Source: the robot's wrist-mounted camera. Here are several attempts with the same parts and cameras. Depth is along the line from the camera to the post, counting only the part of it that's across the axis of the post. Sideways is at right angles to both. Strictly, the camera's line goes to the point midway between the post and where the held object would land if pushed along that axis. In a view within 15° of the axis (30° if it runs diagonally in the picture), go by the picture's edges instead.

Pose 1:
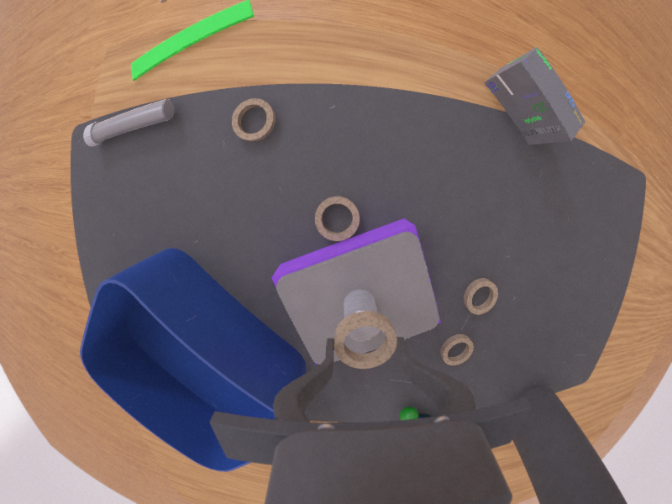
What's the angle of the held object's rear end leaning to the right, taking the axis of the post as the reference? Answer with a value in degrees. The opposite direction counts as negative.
0

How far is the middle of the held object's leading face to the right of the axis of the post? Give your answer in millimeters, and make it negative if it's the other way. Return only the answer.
0.0
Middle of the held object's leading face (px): [364, 336]
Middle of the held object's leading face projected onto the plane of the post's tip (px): [363, 328]
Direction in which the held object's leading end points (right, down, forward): [0.01, -0.27, 0.96]

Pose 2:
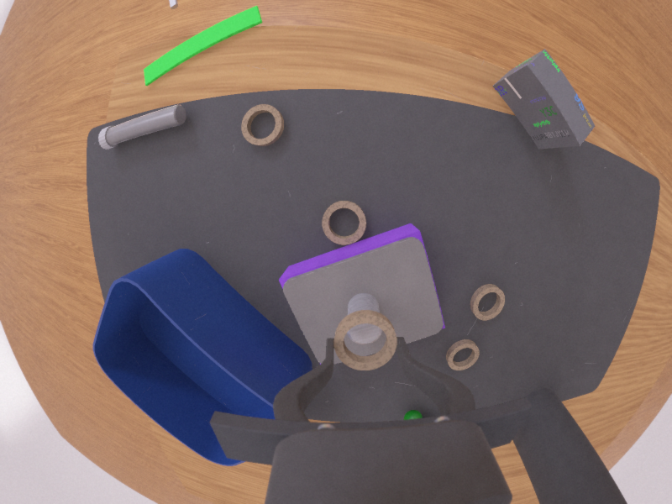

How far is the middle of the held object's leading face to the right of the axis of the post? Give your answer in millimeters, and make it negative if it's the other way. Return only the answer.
0.2
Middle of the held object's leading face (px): [365, 337]
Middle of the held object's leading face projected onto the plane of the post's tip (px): [364, 327]
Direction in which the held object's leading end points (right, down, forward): [0.08, -0.11, 0.99]

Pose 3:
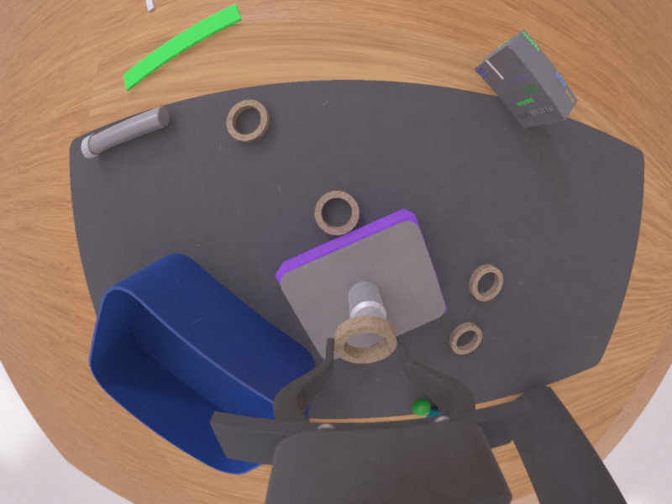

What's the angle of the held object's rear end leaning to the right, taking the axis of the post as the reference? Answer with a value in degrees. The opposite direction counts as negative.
-3

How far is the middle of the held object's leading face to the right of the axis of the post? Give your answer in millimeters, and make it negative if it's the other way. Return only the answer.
-3.7
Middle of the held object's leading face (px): [364, 335]
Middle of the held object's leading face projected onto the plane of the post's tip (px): [363, 325]
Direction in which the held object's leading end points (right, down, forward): [0.00, -0.56, 0.83]

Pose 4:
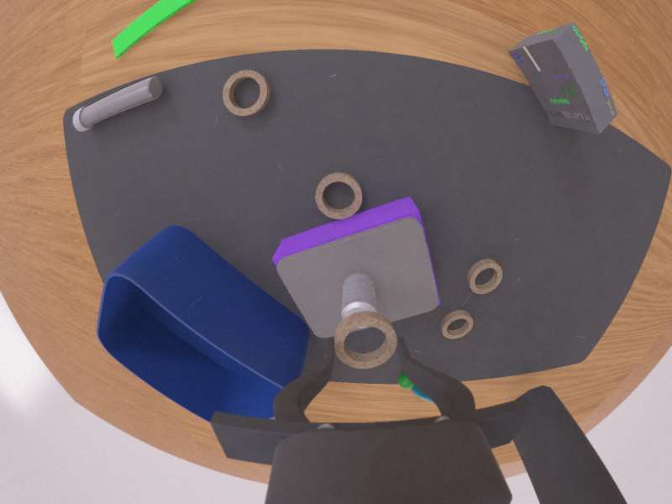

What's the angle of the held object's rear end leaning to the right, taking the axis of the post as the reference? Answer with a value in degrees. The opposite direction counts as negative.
4

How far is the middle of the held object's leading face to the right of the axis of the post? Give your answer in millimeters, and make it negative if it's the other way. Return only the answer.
2.7
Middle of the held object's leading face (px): [364, 336]
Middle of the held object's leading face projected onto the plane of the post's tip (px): [363, 317]
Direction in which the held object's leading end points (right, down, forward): [0.01, -0.27, 0.96]

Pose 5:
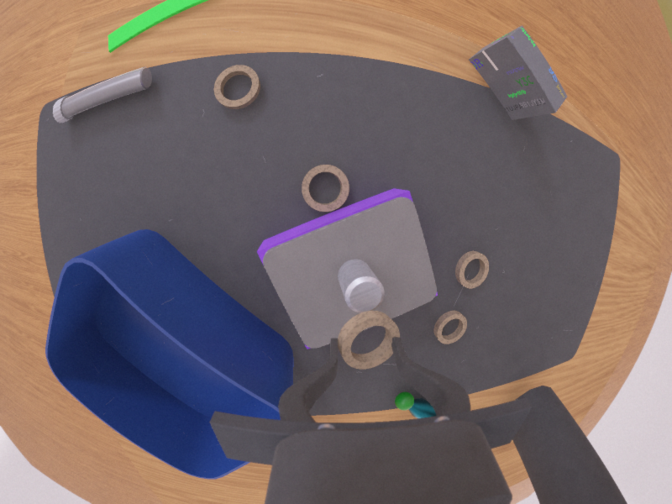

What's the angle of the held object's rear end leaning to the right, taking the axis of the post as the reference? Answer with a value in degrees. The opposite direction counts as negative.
9

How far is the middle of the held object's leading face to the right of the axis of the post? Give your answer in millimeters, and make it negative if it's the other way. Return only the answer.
-8.2
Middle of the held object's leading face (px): [366, 337]
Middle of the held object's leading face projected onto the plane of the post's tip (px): [364, 333]
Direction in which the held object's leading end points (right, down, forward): [-0.28, -0.26, 0.92]

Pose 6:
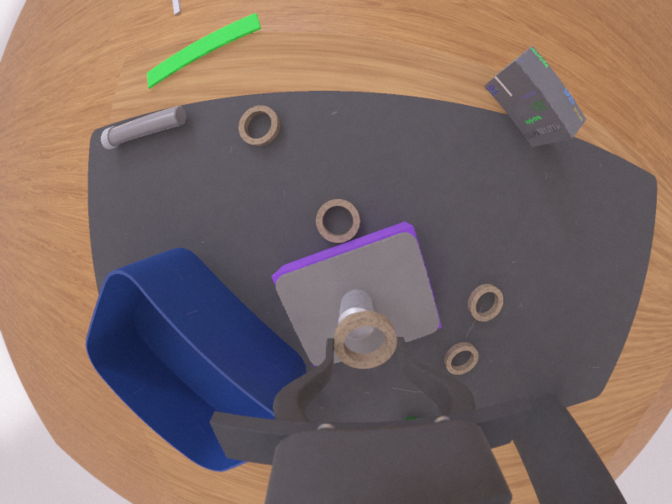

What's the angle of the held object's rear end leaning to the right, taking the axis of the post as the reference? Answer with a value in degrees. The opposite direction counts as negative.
4

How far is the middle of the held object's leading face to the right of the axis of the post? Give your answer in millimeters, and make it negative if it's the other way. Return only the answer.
4.2
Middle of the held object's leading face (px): [364, 336]
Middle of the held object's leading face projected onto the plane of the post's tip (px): [364, 330]
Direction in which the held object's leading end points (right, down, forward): [0.01, -0.27, 0.96]

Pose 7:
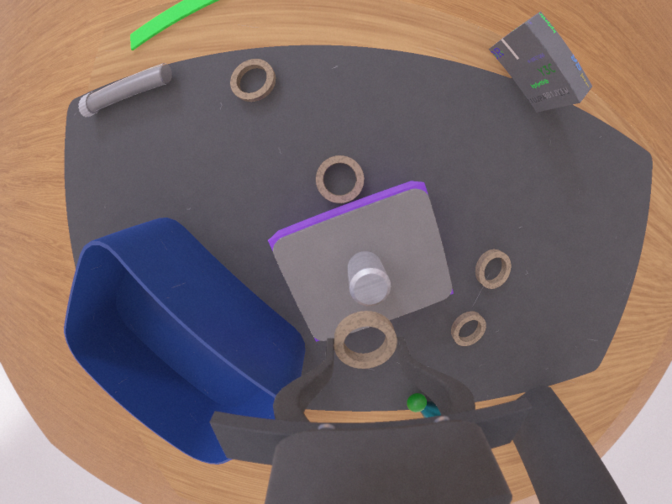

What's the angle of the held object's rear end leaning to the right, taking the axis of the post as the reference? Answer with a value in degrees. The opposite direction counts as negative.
0

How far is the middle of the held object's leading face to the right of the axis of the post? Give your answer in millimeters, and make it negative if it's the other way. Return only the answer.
-7.7
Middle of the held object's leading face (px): [364, 336]
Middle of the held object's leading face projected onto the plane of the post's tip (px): [364, 336]
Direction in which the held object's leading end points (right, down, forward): [0.01, -0.28, 0.96]

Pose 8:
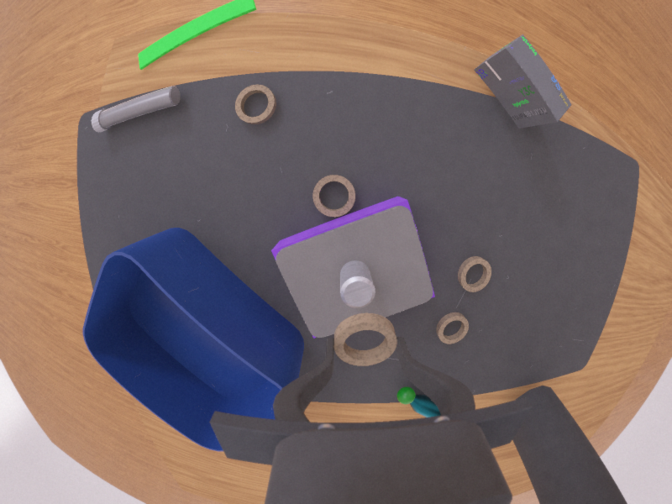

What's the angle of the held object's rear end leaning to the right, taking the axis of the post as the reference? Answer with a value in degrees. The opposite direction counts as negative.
-2
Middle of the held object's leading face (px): [364, 335]
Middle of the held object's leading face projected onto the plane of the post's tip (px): [361, 314]
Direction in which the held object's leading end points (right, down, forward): [0.01, -0.44, 0.90]
